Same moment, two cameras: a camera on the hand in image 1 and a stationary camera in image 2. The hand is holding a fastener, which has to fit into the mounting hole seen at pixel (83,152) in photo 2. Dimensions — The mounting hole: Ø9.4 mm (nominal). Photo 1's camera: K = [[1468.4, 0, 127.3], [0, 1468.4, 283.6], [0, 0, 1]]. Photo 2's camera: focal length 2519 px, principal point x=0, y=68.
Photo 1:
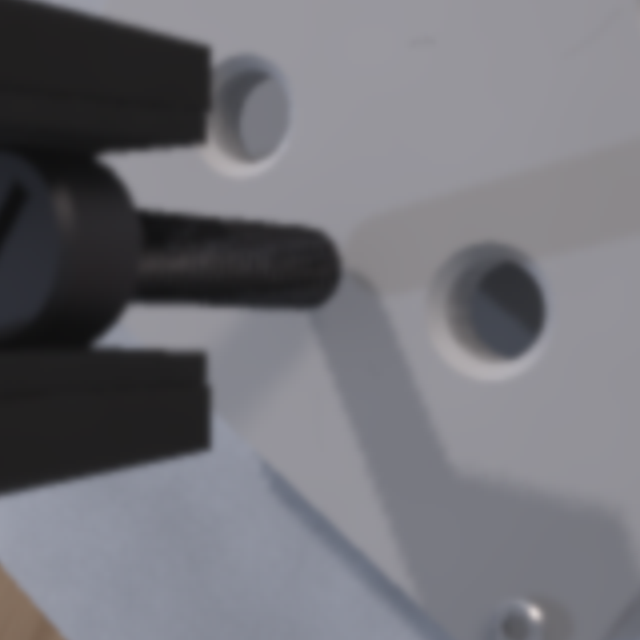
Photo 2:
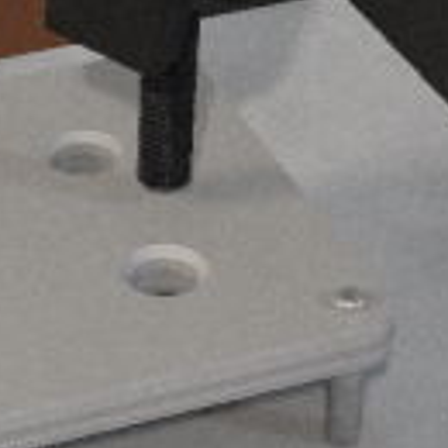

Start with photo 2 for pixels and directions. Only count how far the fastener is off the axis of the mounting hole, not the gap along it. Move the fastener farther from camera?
Yes

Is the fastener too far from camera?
No

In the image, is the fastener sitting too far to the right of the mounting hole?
Yes

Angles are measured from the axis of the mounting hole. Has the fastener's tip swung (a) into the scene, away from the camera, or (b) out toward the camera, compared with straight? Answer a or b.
a

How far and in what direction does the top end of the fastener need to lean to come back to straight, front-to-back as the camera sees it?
4° away from the camera

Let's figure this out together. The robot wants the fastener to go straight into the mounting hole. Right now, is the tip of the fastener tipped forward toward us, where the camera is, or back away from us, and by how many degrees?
Back away from us, 4 degrees.

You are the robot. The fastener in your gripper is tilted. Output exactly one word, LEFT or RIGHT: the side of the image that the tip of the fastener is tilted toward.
LEFT

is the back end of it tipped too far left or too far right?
right

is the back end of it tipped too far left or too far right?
right
